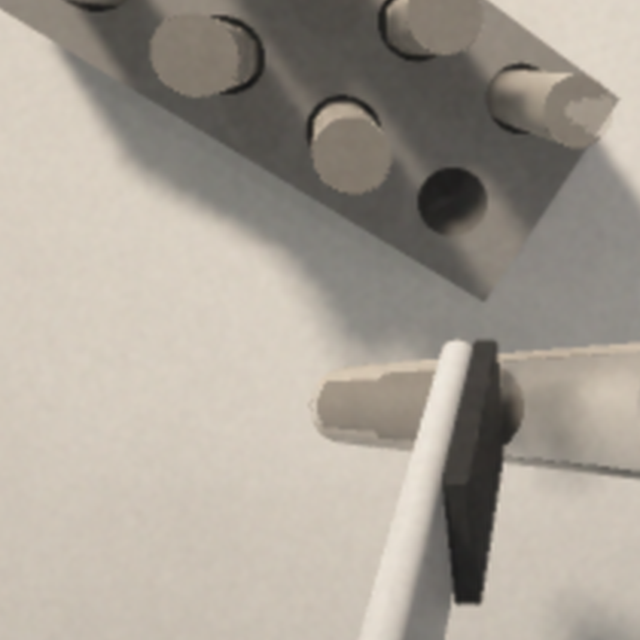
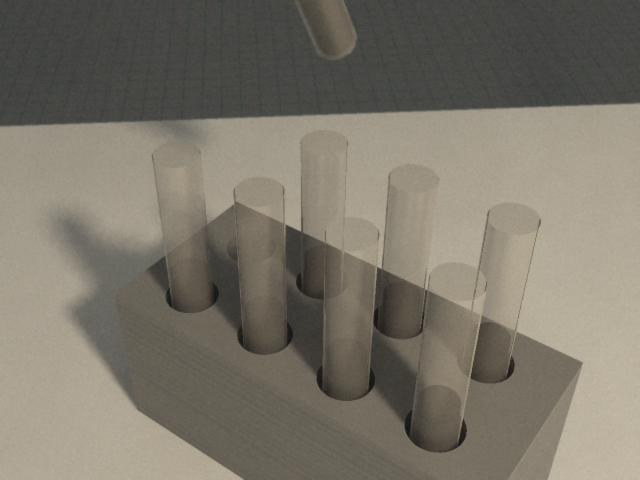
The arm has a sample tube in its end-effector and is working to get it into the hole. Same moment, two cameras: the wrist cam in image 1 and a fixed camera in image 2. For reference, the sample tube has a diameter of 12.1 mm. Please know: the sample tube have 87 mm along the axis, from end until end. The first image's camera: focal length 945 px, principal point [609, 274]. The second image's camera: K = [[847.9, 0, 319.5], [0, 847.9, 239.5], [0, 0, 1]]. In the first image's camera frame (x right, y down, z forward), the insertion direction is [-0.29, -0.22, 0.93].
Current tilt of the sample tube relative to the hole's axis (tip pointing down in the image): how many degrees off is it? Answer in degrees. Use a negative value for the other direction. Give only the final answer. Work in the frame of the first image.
17
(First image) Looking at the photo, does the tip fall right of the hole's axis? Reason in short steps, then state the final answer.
Tip at [345, 404], hole at [452, 202]
Gap along the axis ≈ 55.8 mm
Pushed straight in, it lands at [338, 314]
Its miss has a component of 120.3 px left
Scale that way ≈ 4.78 px/mm
Offset = 120.3 / 4.78 = 25.2 mm
Answer: no
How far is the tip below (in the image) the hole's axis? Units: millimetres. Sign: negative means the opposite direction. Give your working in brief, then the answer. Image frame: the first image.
Tip at [345, 404], hole at [452, 202]
Gap along the axis ≈ 55.8 mm
Pushed straight in, it lands at [338, 314]
Its miss has a component of 105.2 px down in the image
Scale that way ≈ 4.57 px/mm
Offset = 105.2 / 4.57 = 23.0 mm
Answer: 23.0
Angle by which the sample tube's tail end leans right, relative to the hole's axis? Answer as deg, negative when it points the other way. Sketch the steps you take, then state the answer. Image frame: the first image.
Tip at [345, 404]
50 mm back along its center line: [491, 407]
If it were straight, that would be at [359, 563]
The difference has a component of 143.4 px right
At about 9.14 px/mm, that's 143.4 / 9.14 = 15.7 mm
Its tail end leans asin(15.7 / 50) = 18° that way, so its tip points left
Answer: 18
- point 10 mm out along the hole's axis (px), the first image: [459, 209]
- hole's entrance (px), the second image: [251, 246]
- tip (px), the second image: [337, 45]
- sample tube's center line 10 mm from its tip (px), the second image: [326, 19]
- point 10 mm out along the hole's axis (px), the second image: [250, 221]
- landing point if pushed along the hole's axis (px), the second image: [333, 202]
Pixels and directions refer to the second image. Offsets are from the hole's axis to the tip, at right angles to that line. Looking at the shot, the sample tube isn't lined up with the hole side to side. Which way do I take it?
Left
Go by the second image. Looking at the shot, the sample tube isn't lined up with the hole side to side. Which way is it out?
Right
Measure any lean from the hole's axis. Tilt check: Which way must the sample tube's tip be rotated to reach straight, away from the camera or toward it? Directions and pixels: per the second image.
The tip must be rotated 17° toward the camera.
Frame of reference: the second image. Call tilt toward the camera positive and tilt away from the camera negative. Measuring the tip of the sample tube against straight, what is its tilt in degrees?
-17°
